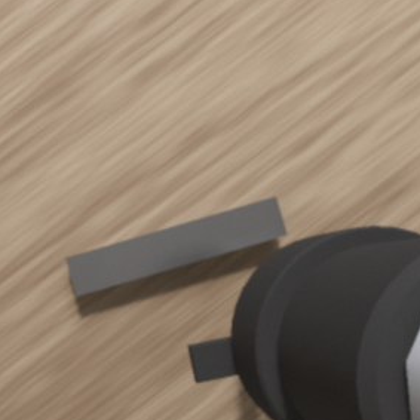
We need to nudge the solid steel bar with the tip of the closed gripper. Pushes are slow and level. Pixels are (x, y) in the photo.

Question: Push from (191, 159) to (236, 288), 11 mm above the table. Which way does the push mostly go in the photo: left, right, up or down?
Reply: down

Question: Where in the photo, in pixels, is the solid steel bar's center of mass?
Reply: (174, 247)

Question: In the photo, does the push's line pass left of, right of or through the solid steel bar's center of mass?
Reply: Right of it

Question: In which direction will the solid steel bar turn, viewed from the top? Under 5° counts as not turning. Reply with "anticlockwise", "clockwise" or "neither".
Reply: clockwise
